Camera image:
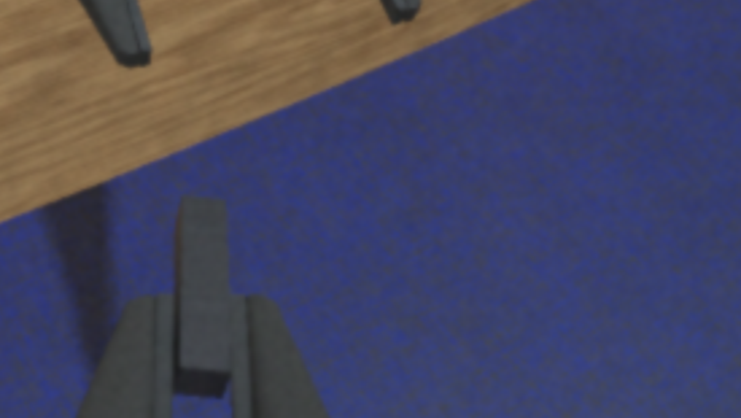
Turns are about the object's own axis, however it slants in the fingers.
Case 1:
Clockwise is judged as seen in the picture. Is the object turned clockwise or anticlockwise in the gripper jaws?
clockwise
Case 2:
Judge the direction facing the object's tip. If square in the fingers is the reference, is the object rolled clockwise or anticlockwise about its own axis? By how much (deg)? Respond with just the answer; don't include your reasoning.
10 deg anticlockwise
